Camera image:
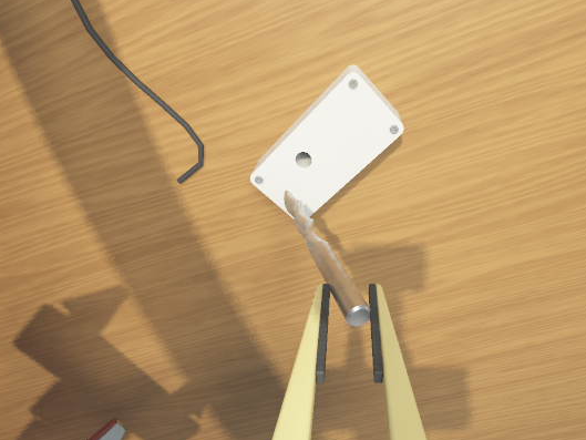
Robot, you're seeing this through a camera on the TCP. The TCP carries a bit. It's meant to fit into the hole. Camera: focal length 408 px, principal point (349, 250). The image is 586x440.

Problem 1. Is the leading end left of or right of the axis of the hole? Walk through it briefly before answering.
Leading end at (289, 197), hole at (303, 160)
Gap along the axis ≈ 47.2 mm
Pushed straight in, it lands at (298, 164)
Its miss has a component of 3.4 px left
Scale that way ≈ 1.63 px/mm
Offset = 3.4 / 1.63 = 2.1 mm
So: Left
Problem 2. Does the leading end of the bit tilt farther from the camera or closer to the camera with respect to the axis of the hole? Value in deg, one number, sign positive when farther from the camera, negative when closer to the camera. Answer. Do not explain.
8
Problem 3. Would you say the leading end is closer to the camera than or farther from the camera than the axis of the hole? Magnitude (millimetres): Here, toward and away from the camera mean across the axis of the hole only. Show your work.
Leading end at (289, 197), hole at (303, 160)
Gap along the axis ≈ 47.2 mm
Pushed straight in, it lands at (298, 164)
Its miss has a component of 5.7 px farther from the camera
Scale that way ≈ 1.52 px/mm
Offset = 5.7 / 1.52 = 3.8 mm
So: 3.8 mm farther
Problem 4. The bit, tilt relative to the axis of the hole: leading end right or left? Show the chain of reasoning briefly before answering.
Leading end at (289, 197)
50 mm back along its center line: (315, 242)
If it were straight, that would be at (275, 248)
The difference has a component of 37.6 px right
At about 2.36 px/mm, that's 37.6 / 2.36 = 15.9 mm
Its back end leans asin(15.9 / 50) = 19° that way, so its leading end points left
So: Left
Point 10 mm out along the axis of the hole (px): (302, 165)
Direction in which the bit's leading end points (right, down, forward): [-0.34, -0.49, 0.80]
